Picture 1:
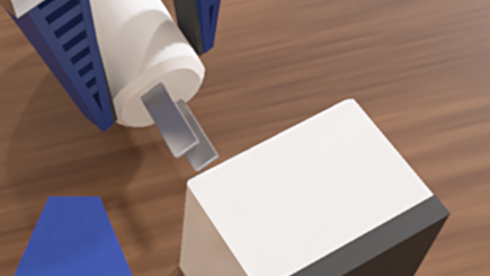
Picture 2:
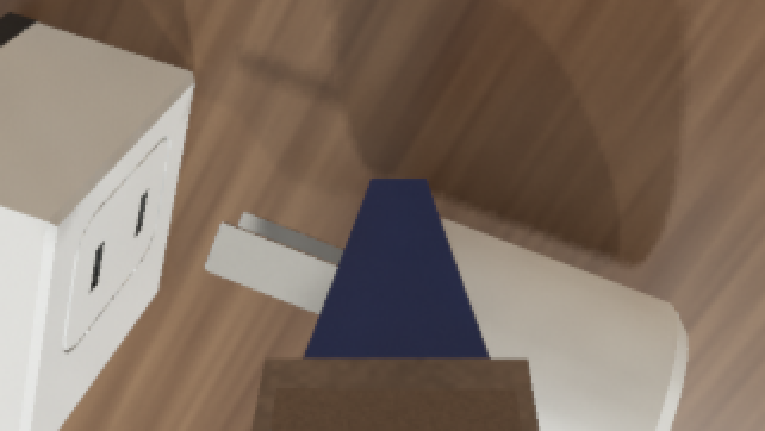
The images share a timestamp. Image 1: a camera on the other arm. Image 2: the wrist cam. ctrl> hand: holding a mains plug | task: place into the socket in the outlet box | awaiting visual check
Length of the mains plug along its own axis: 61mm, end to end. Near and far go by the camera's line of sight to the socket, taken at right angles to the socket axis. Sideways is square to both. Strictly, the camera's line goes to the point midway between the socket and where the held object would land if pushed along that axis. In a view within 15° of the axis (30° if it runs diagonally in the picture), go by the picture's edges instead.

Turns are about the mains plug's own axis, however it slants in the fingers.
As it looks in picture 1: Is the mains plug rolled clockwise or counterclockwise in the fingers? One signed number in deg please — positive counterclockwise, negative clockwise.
27
